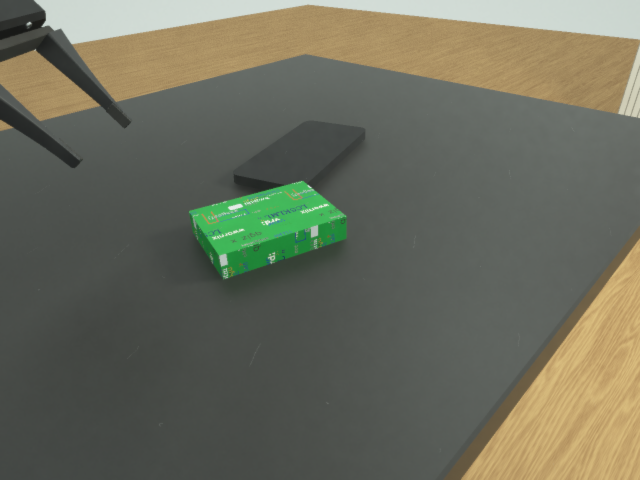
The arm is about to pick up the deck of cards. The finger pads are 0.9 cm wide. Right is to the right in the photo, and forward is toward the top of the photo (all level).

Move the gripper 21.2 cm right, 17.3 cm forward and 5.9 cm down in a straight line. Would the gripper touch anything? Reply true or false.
false
